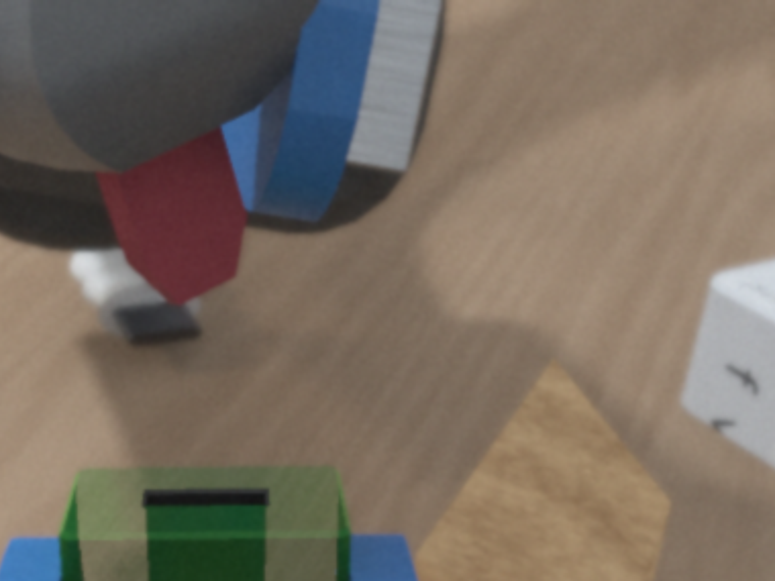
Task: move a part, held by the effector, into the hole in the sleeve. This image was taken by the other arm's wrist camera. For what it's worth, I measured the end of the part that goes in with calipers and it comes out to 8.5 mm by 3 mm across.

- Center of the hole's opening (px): (205, 497)
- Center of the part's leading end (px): (202, 290)
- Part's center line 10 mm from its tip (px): (157, 147)
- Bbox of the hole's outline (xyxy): [145, 489, 265, 505]
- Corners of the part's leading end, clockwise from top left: (168, 303), (224, 274), (236, 276), (180, 305)
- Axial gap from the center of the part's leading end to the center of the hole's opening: 15 mm
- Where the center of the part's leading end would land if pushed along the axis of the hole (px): (206, 495)
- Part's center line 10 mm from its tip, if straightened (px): (200, 138)
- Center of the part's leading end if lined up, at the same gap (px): (202, 291)
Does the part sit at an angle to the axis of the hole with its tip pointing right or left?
Right
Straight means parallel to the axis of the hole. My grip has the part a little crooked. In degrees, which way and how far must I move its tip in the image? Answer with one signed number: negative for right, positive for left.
16°
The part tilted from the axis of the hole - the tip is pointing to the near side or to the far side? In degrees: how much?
5° to the far side
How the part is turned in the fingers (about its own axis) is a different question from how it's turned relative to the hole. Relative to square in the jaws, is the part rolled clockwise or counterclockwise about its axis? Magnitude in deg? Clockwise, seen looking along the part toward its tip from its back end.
28° counterclockwise
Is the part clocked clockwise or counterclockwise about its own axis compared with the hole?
Counterclockwise
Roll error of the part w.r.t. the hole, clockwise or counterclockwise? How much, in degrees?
33° counterclockwise
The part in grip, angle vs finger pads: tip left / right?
Right
